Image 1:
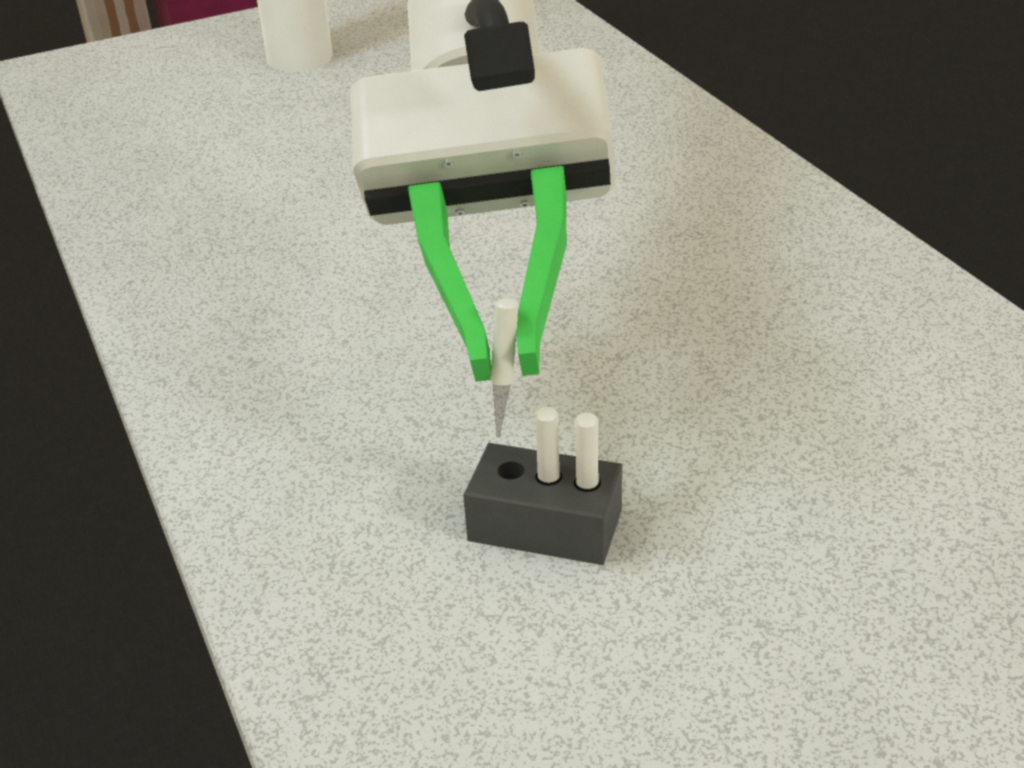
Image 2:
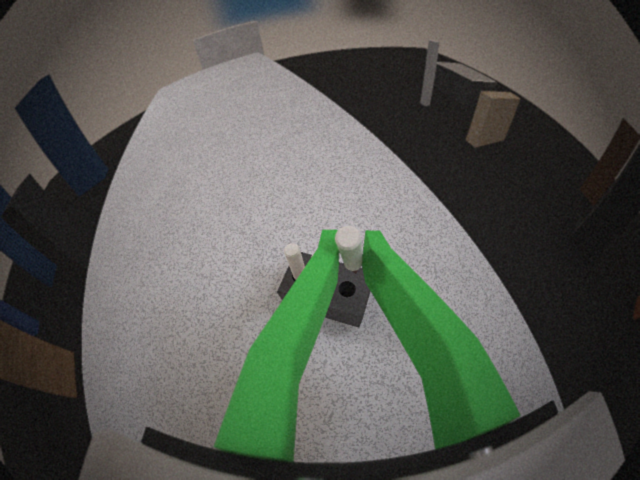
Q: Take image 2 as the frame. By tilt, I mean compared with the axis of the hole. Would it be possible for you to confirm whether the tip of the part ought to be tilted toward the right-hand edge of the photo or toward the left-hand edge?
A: It ought to be tilted toward the left-hand edge.

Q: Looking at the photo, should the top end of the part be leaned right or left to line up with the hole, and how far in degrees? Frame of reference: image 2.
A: Right, 4.6°

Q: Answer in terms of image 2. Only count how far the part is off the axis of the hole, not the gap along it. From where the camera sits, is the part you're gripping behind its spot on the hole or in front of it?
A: Behind

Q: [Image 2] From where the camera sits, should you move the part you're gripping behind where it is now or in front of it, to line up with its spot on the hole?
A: In front

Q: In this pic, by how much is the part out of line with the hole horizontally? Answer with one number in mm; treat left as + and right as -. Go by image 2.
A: -5 mm

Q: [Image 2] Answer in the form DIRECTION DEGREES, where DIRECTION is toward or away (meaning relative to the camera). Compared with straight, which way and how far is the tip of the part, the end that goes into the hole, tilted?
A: away 13.9

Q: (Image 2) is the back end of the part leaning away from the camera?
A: no
